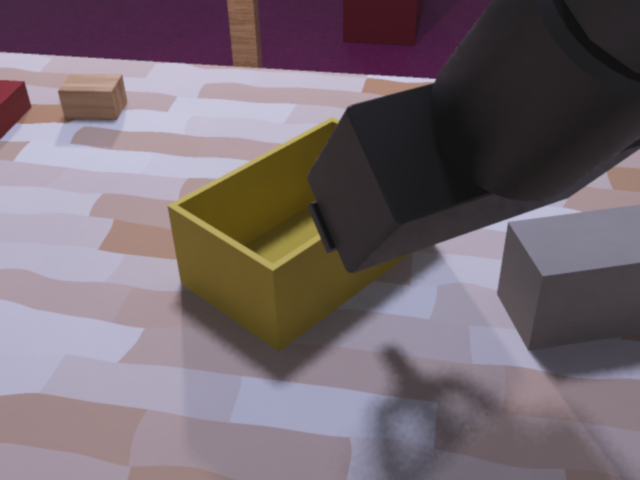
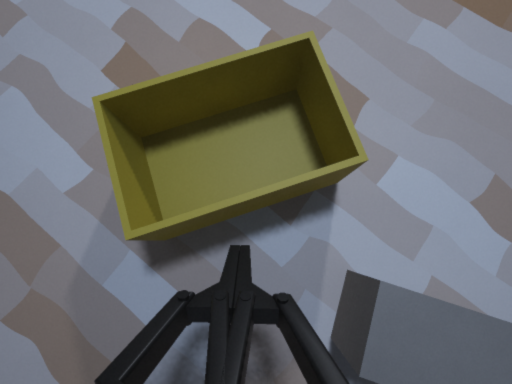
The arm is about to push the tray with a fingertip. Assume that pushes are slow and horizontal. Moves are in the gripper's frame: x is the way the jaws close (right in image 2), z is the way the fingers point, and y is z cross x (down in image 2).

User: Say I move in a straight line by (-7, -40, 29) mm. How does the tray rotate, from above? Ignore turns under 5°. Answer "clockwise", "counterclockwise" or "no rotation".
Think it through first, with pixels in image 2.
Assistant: The push goes from (240, 251) to (231, 163).
In image 2, it goes mostly up.
The center of mass is at (232, 149). Projected to the push's height, it's at (227, 131).
The push's line passes through the center of mass.
Pushing up, through the center of mass, slides it with almost no turn.
Answer: no rotation
